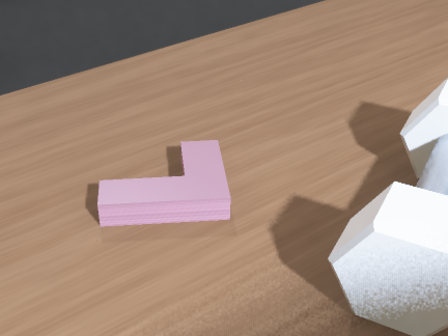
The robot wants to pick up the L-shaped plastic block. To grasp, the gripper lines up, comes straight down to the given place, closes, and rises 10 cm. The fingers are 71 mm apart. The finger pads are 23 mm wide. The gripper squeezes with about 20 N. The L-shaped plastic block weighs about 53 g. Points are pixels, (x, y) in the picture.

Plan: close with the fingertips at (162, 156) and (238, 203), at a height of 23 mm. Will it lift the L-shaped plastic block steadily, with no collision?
No
